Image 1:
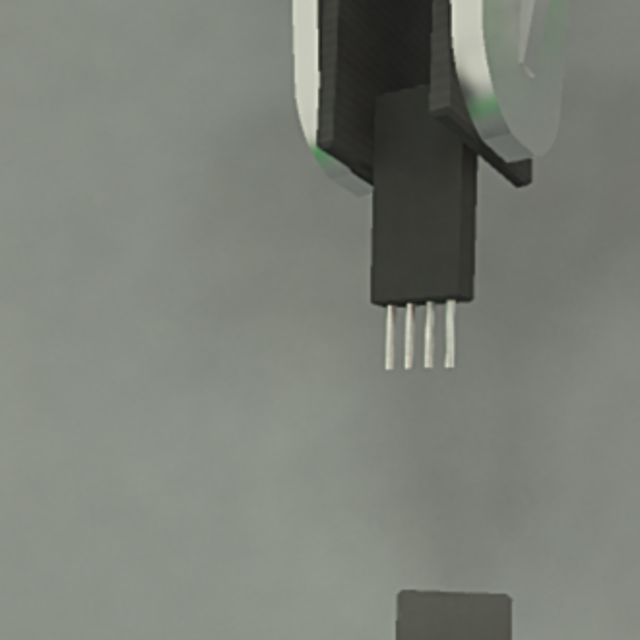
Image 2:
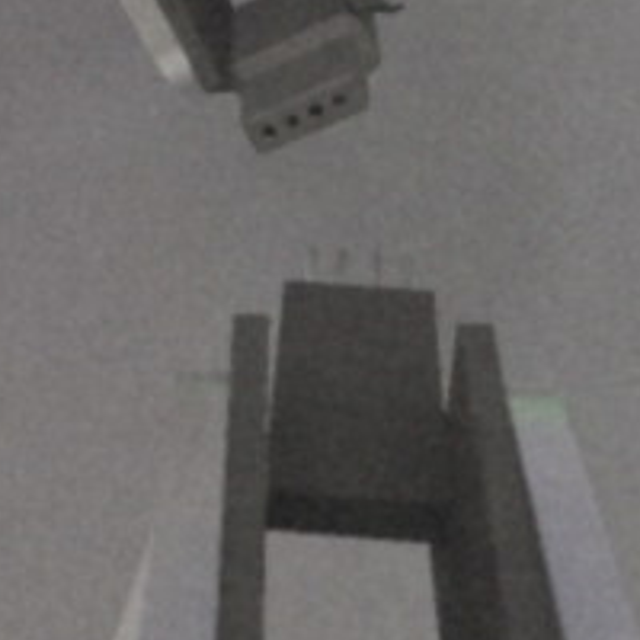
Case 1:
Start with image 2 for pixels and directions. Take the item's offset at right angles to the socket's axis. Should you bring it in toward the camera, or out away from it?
Out away from it
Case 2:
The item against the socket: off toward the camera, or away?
toward the camera
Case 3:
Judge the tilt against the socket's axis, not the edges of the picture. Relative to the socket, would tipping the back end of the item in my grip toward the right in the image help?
Yes
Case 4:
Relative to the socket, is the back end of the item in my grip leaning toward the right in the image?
No
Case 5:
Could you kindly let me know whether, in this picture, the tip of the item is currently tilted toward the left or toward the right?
The tip is tilted toward the right.
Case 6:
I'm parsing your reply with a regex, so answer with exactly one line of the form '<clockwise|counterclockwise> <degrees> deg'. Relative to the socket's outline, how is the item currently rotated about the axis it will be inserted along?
clockwise 30 deg
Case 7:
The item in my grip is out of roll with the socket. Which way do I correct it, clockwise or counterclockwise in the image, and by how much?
Counterclockwise, by 30°.
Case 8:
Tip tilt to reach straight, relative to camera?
6° toward the camera.
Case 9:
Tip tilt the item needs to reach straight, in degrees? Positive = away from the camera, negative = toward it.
-6°
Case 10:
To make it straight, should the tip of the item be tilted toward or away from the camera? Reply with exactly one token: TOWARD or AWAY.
TOWARD
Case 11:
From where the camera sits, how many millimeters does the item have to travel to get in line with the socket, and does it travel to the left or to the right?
4.1 mm, to the left
